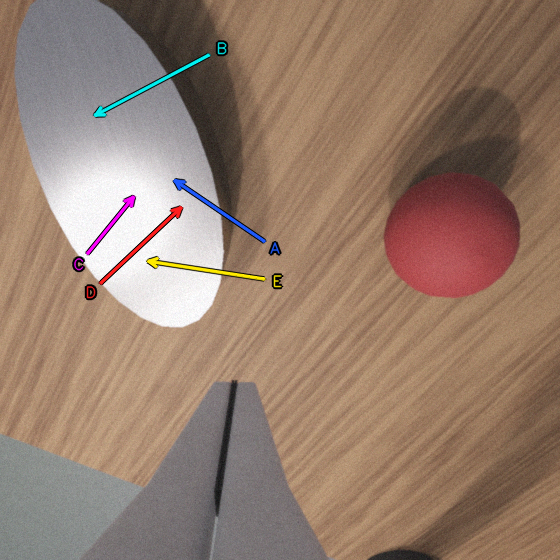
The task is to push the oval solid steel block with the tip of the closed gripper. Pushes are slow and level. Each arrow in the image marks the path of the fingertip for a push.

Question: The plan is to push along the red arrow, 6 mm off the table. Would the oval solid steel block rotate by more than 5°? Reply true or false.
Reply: true
